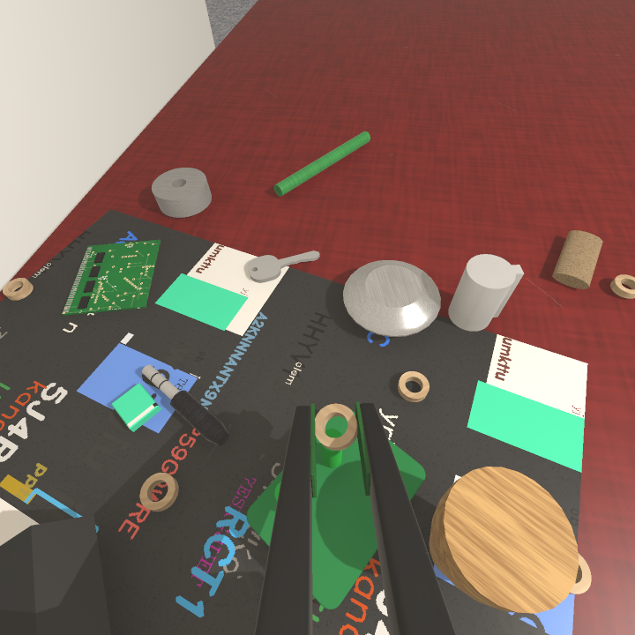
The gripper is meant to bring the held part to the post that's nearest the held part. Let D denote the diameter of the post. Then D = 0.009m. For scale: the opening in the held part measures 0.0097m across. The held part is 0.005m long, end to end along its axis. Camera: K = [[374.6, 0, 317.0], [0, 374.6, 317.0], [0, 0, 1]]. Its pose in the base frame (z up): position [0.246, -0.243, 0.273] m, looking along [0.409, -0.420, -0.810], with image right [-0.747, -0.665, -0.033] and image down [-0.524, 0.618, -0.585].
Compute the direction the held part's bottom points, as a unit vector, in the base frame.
[-0.10, -0.17, -0.98]
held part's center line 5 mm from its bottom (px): (335, 425)
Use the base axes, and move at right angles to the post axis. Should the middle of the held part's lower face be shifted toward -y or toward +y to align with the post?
+y
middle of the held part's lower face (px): (337, 428)
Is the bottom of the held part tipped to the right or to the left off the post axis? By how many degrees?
right, 10°
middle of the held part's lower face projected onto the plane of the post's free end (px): (337, 436)
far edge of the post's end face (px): (332, 428)
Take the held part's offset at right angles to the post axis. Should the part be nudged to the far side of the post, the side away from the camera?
No
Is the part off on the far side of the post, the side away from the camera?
Yes
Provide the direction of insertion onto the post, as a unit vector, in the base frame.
[0.00, 0.00, -1.00]
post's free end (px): (331, 439)
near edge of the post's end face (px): (331, 451)
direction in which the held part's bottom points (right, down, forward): [0.22, 0.52, 0.83]
